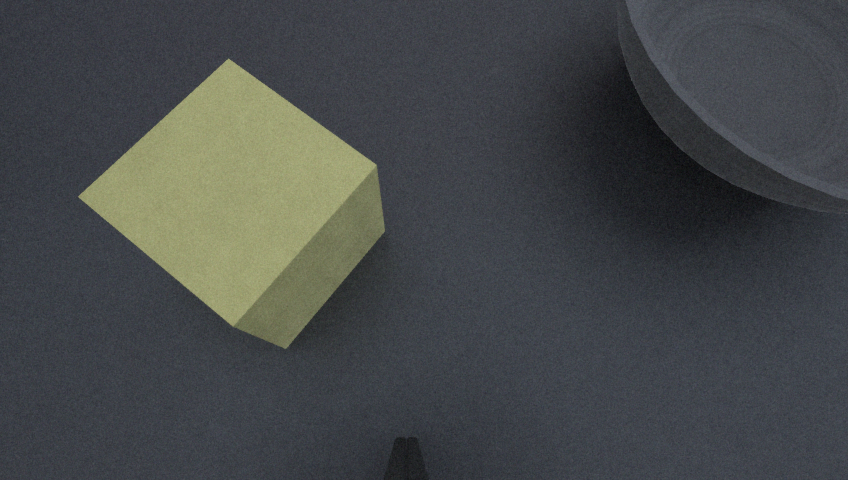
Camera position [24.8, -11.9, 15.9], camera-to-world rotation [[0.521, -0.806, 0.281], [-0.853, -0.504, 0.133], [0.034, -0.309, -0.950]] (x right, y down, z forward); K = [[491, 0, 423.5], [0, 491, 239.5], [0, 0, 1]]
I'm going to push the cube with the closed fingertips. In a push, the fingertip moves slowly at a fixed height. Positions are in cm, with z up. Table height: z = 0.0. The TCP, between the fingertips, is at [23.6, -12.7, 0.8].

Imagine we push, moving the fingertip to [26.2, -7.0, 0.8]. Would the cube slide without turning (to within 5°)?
Yes

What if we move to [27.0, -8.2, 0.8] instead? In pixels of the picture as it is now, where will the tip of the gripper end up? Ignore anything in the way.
[343, 271]
